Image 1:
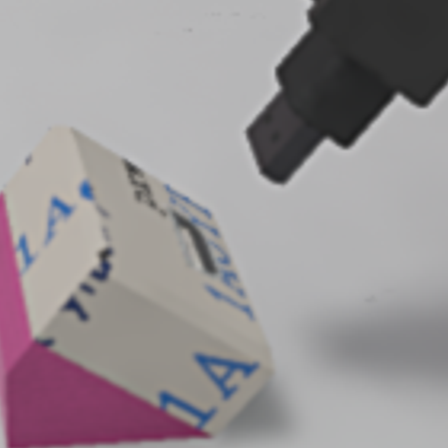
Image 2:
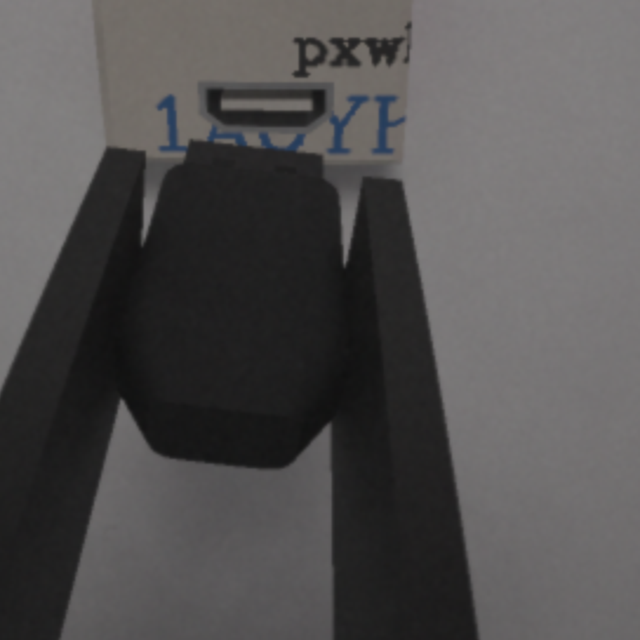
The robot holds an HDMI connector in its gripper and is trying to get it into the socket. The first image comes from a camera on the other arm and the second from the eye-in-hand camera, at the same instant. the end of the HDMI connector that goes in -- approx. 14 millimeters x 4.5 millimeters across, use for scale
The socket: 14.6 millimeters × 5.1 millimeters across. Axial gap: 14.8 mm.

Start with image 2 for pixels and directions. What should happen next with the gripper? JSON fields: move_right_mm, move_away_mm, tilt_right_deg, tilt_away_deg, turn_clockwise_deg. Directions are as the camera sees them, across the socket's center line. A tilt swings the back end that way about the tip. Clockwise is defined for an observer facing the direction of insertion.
{"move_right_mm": 0.6, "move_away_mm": 0.6, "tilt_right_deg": 0, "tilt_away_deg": 0, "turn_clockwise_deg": -7}

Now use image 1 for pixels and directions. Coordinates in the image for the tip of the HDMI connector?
(264, 161)

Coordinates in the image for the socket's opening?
(196, 244)

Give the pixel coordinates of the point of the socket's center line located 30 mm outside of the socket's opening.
(343, 75)

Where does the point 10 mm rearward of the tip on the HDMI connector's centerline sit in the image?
(314, 104)

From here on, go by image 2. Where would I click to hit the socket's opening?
(265, 108)

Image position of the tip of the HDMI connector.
(254, 164)

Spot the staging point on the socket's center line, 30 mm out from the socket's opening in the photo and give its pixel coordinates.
(250, 254)

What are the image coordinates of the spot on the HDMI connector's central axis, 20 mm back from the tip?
(240, 281)

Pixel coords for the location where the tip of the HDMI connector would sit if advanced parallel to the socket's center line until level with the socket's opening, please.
(261, 102)

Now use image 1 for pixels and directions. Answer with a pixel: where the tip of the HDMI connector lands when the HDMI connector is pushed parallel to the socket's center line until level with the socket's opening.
(192, 244)
